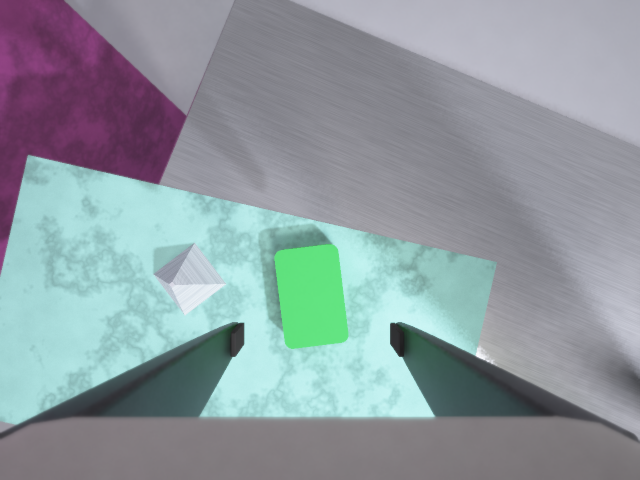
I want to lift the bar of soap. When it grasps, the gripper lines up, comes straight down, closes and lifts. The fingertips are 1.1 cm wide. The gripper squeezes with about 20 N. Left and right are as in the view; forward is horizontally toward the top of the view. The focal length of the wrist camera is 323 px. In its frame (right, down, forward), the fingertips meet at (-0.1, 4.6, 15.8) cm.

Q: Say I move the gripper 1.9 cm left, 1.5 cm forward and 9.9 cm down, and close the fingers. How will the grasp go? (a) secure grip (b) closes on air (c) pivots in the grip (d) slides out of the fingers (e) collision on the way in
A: e

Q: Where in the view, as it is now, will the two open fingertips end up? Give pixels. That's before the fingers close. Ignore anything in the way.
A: (248, 278) and (337, 278)
